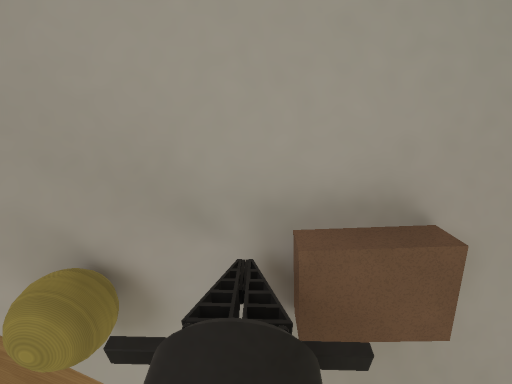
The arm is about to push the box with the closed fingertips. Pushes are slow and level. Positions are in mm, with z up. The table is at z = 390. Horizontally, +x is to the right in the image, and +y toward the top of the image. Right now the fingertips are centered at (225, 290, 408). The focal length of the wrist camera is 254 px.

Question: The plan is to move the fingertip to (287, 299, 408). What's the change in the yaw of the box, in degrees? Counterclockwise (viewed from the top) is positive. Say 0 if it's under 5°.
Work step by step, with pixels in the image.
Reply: The push goes from (245, 265) to (355, 252).
In the image, it goes mostly right.
The center of mass is at (368, 283). Projected to the push's height, it's at (371, 288).
The push's line passes above the center of mass.
Pushing right, above the center of mass, turns it clockwise.
Answer: -18

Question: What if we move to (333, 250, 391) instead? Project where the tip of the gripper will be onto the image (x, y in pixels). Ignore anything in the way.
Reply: (408, 306)

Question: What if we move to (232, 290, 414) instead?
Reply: (257, 272)

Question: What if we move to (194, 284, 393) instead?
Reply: (198, 259)

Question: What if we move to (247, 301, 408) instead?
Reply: (284, 248)
